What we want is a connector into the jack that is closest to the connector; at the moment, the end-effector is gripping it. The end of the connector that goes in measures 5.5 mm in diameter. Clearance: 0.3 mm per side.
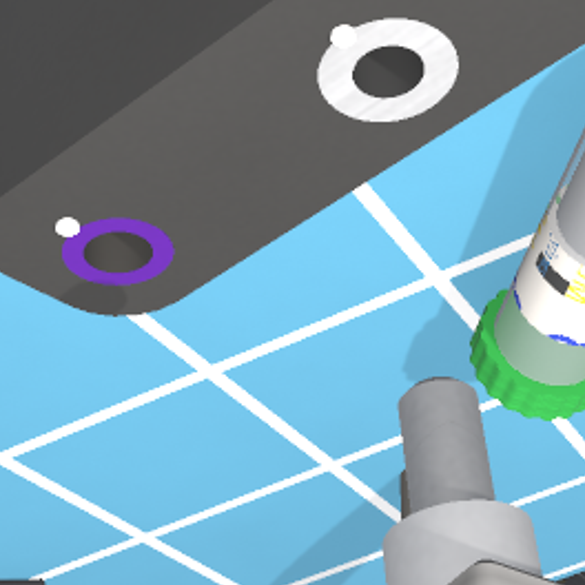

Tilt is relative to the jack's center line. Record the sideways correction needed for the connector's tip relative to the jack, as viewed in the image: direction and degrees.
Left, 2.0°

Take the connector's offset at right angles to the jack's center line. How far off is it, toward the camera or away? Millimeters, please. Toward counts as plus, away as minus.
+0.8 mm

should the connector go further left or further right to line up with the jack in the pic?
further right

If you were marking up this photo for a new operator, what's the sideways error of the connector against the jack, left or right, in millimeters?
Left, 1.1 mm
